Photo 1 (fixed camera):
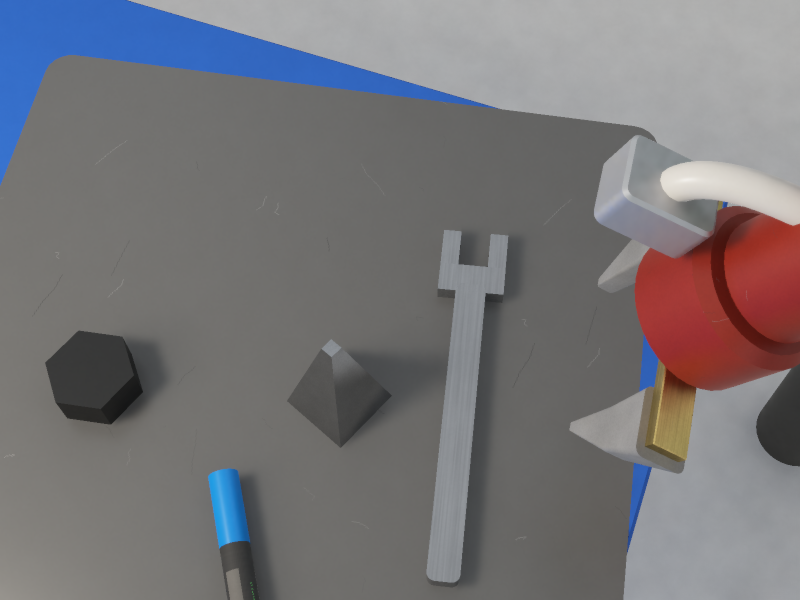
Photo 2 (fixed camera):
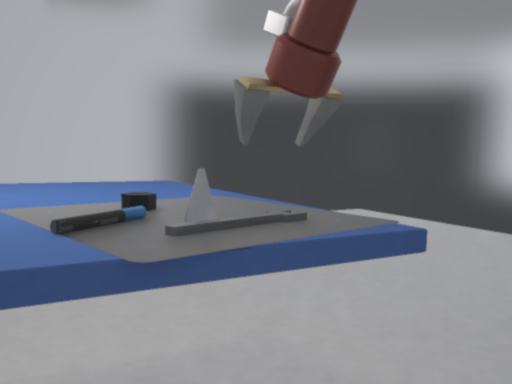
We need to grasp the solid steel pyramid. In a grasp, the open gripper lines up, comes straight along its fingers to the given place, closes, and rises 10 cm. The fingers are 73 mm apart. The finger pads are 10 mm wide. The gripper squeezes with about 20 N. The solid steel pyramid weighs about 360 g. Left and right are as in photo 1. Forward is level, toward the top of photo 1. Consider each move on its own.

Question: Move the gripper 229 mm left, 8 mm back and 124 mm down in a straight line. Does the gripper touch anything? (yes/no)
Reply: yes

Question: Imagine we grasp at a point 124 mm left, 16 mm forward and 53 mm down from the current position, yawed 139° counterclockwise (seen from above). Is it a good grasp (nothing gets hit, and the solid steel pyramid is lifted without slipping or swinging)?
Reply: Yes

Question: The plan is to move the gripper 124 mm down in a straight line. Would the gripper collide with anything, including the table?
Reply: Yes

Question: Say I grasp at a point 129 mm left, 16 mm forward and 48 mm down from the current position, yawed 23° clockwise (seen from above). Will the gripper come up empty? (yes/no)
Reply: no

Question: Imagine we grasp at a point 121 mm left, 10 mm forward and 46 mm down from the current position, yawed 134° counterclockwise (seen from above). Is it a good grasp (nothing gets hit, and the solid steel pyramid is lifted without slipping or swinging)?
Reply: No.

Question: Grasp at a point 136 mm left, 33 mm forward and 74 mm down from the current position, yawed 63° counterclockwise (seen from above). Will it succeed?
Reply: Yes.

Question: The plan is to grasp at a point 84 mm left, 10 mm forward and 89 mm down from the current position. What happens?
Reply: The fingers miss it, and close on air.

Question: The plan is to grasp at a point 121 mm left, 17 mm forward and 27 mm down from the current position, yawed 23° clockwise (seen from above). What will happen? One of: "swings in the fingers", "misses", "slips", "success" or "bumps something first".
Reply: misses
